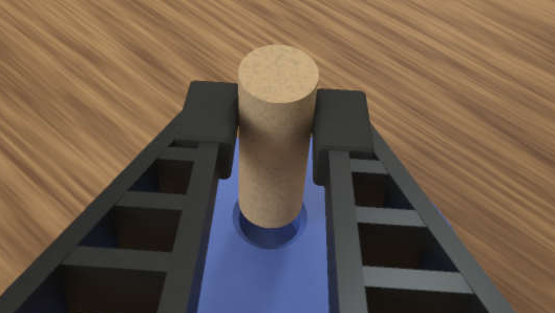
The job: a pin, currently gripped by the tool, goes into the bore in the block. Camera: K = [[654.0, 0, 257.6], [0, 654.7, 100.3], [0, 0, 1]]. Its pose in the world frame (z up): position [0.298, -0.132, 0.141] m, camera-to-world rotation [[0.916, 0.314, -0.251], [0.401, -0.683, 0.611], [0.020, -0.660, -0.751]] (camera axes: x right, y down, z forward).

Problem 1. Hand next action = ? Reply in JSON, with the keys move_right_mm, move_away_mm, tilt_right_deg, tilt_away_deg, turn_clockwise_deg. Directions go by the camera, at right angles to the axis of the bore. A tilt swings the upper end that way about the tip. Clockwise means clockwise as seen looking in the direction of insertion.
{"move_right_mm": 0.1, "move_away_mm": 0.0, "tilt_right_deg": 0, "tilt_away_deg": 0, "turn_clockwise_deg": 0}

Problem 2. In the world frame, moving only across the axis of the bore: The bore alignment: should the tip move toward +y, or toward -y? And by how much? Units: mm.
0.0 mm

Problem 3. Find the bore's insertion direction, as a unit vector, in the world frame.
[0.00, 0.00, -1.00]

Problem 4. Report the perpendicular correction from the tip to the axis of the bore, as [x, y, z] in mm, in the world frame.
[0.1, 0.0, 0.0]

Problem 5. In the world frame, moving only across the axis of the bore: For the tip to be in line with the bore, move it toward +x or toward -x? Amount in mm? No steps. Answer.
0.1 mm +x
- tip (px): [270, 200]
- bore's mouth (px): [269, 215]
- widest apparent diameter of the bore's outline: 62 px
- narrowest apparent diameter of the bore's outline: 54 px
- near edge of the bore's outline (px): [268, 243]
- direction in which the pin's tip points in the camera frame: [-0.02, 0.66, 0.75]

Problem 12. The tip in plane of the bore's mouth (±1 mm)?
no
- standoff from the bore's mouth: 6.4 mm
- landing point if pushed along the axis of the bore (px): [269, 215]
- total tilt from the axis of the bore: 0 deg
